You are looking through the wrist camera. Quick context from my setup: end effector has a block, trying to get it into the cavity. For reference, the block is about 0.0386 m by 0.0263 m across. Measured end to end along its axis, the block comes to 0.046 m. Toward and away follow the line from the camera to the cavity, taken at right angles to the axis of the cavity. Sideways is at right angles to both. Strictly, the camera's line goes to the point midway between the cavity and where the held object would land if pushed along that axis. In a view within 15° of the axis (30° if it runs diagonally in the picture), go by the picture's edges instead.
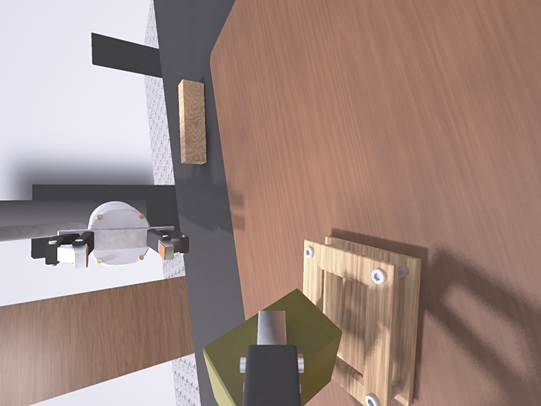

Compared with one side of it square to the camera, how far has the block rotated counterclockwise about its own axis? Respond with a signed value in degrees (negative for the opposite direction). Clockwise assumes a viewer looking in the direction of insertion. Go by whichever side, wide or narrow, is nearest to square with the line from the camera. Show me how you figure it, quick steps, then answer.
Across its leading end, its midline runs from (297, 314) to (335, 356)
Square to the camera, that would run from (298, 310) to (333, 360)
So it's rolled about 21° counterclockwise
=> +21
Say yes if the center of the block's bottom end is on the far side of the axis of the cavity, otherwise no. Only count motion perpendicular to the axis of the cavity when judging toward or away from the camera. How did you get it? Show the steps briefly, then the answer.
Leading end at (315, 334), cavity at (338, 320)
Gap along the axis ≈ 9.6 mm
Pushed straight in, it lands at (330, 328)
Its miss has a component of 10.4 px away from the camera
Scale that way ≈ 1.38 px/mm
Offset = 10.4 / 1.38 = 7.5 mm
=> yes
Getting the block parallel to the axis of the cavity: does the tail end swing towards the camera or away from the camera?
towards
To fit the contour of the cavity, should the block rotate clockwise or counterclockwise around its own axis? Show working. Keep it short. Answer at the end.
Across its leading end, its midline runs from (297, 314) to (335, 356)
Matched to the cavity, that would run from (298, 322) to (335, 348)
So it's rolled about 24° clockwise
=> counterclockwise
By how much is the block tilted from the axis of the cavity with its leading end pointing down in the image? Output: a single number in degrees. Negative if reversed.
-15
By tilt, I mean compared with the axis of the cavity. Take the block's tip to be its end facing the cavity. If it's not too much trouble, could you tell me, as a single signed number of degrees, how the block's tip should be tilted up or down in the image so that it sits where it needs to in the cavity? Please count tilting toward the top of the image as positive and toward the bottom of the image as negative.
-15°
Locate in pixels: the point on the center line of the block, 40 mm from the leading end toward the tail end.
(239, 393)
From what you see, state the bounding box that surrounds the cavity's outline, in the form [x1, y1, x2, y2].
[317, 269, 364, 378]
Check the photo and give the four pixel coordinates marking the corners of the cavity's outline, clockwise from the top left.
(319, 269), (364, 287), (360, 378), (317, 346)
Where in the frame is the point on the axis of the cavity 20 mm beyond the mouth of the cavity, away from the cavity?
(304, 332)
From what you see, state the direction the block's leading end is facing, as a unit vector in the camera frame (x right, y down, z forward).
[0.80, -0.33, 0.50]
